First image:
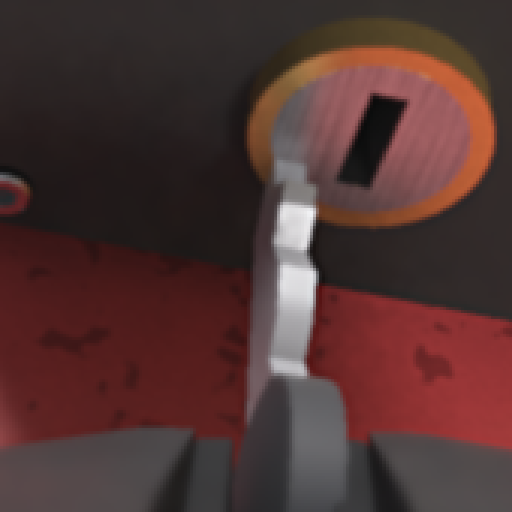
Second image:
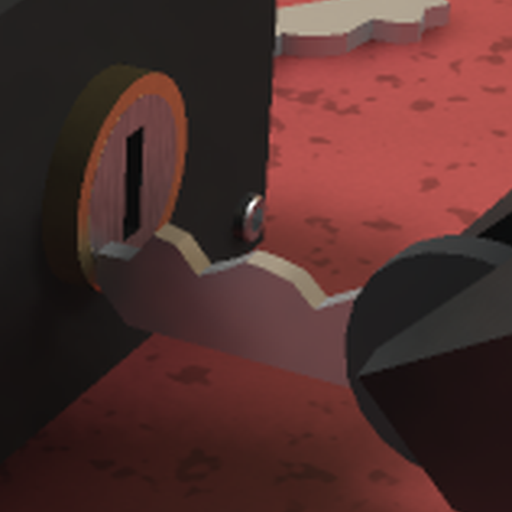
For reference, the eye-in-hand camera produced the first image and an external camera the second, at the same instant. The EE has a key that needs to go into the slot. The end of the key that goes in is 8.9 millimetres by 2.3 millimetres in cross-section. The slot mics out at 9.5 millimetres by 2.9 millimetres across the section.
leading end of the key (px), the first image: (286, 174)
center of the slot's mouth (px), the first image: (371, 141)
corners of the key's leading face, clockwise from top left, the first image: (275, 158), (305, 165), (296, 189), (266, 182)
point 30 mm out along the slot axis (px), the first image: (379, 474)
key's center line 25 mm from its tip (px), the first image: (278, 443)
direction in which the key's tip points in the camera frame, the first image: [-0.02, -0.71, 0.71]
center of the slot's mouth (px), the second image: (133, 183)
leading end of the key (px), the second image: (103, 261)
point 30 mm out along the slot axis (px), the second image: (476, 271)
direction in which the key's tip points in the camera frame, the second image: [-0.80, -0.28, 0.53]
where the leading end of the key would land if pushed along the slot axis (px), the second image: (99, 260)
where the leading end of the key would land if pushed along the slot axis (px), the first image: (286, 170)
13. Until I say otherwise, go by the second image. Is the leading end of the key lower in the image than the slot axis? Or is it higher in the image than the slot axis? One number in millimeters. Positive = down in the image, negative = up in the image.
6.7
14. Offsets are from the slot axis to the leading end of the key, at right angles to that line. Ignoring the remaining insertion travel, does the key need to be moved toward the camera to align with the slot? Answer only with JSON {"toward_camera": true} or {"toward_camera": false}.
{"toward_camera": false}
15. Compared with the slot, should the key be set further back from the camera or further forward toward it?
Further back
